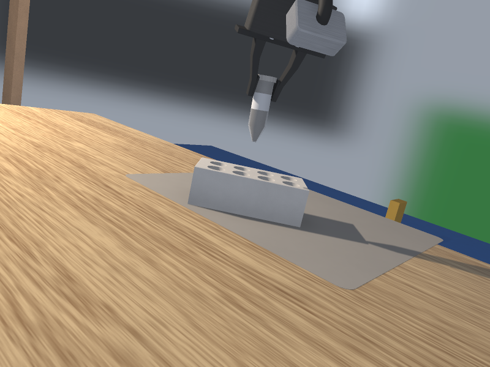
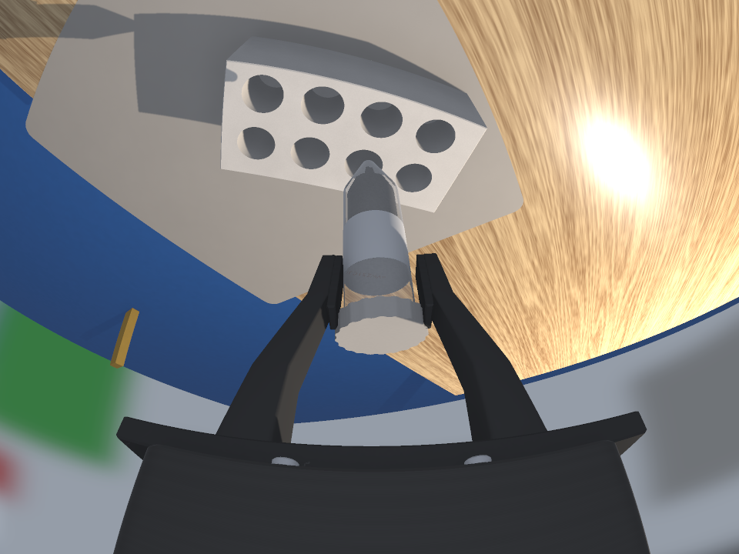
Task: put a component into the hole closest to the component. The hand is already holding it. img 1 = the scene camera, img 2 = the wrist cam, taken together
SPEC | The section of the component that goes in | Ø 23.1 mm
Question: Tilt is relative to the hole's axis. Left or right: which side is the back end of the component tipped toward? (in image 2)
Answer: Right

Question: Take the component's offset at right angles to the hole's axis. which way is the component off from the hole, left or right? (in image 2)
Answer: left

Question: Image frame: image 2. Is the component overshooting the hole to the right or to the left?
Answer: left

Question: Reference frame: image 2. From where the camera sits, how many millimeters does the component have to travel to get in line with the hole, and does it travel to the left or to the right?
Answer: 8.0 mm, to the right
